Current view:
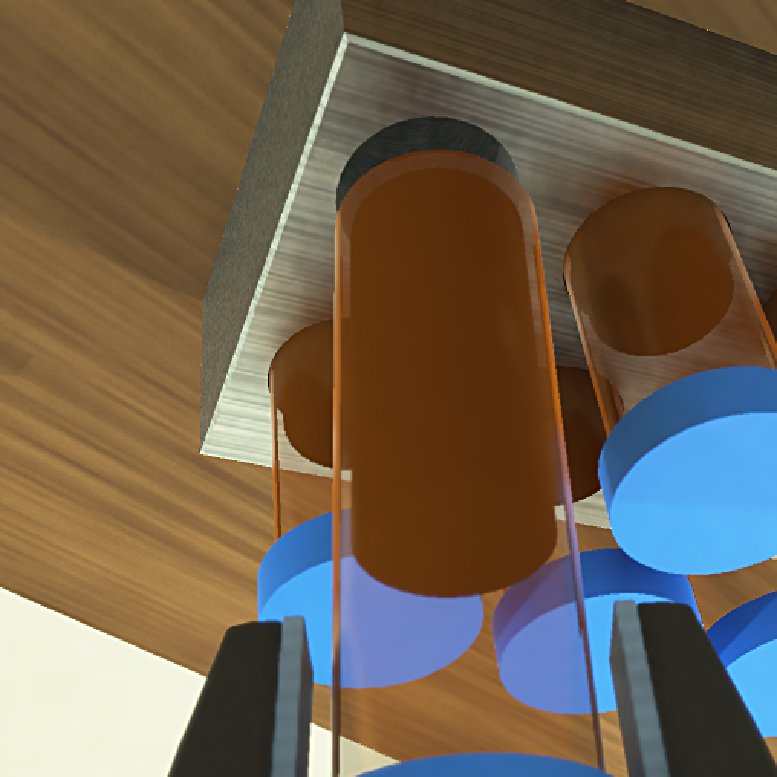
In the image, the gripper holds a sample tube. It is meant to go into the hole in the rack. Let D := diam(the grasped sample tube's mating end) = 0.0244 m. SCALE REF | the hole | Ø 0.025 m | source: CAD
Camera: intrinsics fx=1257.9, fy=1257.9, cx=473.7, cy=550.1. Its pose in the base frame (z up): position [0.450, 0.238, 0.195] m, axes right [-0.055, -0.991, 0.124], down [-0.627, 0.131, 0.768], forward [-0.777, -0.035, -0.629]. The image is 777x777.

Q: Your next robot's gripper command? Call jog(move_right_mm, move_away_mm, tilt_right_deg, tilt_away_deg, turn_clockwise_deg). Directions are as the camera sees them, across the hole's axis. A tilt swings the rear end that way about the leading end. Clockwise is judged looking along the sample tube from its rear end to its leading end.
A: jog(-0.4, 8.4, 4, -5, 0)
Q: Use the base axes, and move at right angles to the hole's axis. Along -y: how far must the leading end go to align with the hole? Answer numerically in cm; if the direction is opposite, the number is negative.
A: 0.02
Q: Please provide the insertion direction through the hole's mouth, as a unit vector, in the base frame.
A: [0.00, 0.00, -1.00]
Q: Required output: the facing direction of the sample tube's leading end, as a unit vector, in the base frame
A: [0.09, -0.07, -0.99]
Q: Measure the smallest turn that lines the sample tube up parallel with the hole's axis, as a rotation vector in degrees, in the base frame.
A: [4, 5, 0]
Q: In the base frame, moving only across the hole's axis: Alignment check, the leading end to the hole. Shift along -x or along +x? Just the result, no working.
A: -x
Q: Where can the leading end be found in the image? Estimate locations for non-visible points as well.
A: (436, 227)
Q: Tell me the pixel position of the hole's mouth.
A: (428, 200)
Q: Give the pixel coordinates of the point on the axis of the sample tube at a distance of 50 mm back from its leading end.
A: (456, 572)
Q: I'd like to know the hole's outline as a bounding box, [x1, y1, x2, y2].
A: [336, 116, 520, 274]
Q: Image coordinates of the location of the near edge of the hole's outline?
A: (414, 118)
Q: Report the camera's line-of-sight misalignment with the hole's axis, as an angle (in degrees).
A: 35°
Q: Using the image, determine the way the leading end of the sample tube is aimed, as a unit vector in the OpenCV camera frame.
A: [-0.06, -0.83, 0.56]
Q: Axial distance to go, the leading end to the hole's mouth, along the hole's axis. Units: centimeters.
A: 1.75 cm
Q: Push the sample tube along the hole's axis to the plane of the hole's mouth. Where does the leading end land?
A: (422, 145)
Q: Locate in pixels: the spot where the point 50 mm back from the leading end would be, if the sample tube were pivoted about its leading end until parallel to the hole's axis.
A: (490, 542)
